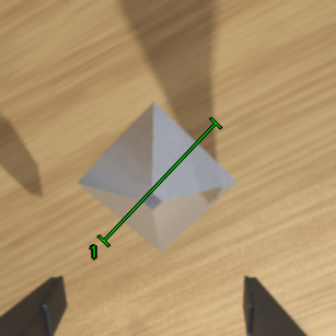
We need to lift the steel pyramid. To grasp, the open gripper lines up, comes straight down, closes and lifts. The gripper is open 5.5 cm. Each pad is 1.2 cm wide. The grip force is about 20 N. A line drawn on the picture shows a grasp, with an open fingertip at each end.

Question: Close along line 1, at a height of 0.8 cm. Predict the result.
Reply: It slips out of the fingers as they lift.
